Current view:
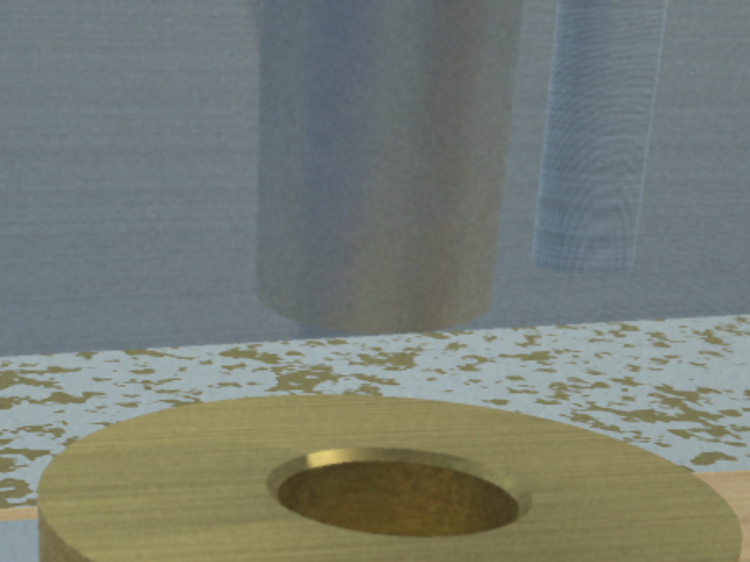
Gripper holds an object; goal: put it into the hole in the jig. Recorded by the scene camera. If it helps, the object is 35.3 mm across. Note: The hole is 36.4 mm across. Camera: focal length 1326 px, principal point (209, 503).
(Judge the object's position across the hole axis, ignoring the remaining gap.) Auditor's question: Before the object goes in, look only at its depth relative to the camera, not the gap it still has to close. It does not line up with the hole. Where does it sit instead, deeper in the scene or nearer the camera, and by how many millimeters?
Deeper in the scene, 8 mm
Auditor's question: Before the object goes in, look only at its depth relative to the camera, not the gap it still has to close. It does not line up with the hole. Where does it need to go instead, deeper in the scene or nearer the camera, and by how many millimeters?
Nearer the camera, 8 mm
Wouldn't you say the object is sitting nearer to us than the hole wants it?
No
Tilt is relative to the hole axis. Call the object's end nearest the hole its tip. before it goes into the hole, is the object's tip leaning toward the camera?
no
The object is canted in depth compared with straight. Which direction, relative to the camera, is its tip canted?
Away from the camera
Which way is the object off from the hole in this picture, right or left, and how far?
Left, 6 mm
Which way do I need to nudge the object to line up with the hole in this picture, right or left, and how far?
Right, 6 mm
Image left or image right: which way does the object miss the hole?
Image left
